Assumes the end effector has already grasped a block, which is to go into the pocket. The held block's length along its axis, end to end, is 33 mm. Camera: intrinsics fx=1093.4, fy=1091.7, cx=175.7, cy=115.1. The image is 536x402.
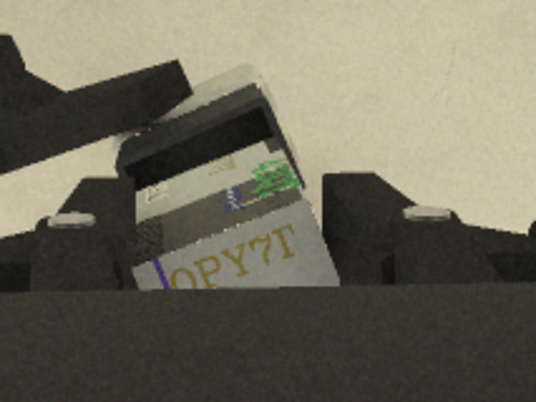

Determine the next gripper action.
Swing the block's back end 3° toward the top of the picture, pivoting on its leading end. Turn it 2° anticlockwise, as seen from its back end. Shift the block 1.1 mm to the left and 1.6 mm toward the top of the picture. Then guide it straight in.
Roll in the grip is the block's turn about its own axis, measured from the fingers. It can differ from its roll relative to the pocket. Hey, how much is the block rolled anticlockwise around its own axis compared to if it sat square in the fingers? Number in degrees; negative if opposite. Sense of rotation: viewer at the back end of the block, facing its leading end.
21
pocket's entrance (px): (210, 177)
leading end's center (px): (220, 203)
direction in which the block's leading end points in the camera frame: [-0.02, -0.20, 0.98]
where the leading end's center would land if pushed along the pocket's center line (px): (217, 186)
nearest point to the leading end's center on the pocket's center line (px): (213, 193)
